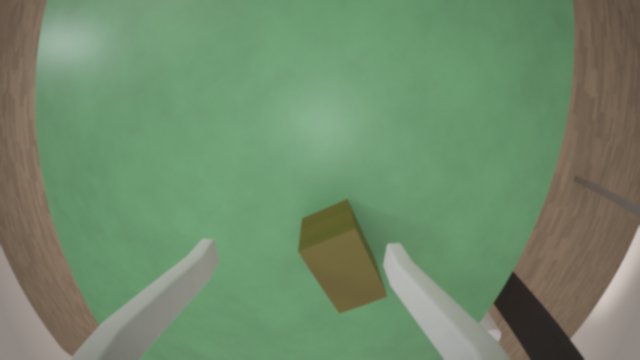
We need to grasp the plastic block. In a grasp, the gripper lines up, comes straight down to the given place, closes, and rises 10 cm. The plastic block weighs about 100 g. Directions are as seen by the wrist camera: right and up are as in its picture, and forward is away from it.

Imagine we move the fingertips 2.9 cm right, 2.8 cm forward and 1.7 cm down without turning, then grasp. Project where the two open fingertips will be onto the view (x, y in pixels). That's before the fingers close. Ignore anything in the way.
(273, 265) and (412, 263)

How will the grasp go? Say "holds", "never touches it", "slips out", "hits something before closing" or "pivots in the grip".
holds
